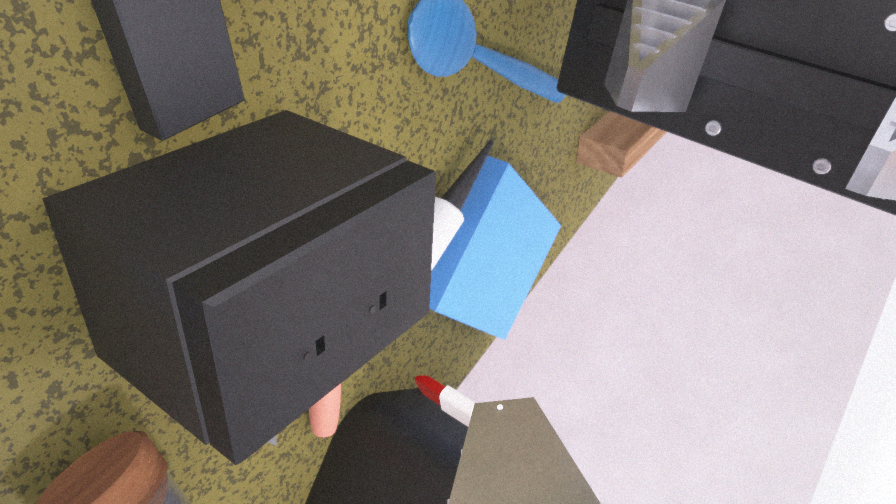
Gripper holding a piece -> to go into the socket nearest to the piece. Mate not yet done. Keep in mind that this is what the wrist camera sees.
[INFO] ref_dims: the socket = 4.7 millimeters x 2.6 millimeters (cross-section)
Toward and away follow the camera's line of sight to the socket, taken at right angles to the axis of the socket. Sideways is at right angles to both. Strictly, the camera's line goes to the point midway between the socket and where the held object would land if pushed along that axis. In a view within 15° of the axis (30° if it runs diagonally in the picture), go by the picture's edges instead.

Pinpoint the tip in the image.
(416, 379)

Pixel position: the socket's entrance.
(320, 345)

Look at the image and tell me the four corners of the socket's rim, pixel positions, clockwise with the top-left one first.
(315, 341), (324, 334), (325, 350), (316, 356)

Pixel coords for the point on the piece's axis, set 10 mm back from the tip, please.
(455, 404)

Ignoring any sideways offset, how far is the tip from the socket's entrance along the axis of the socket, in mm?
26.2 mm

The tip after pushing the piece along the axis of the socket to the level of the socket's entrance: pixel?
(323, 323)

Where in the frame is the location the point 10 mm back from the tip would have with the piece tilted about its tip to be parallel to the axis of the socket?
(457, 403)

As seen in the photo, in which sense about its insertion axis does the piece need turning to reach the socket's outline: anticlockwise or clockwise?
clockwise

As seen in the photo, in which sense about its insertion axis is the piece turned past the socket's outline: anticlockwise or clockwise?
anticlockwise

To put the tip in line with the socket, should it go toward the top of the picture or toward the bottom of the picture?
Down

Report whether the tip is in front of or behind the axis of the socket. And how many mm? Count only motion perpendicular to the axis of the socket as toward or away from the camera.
3.7 mm in front
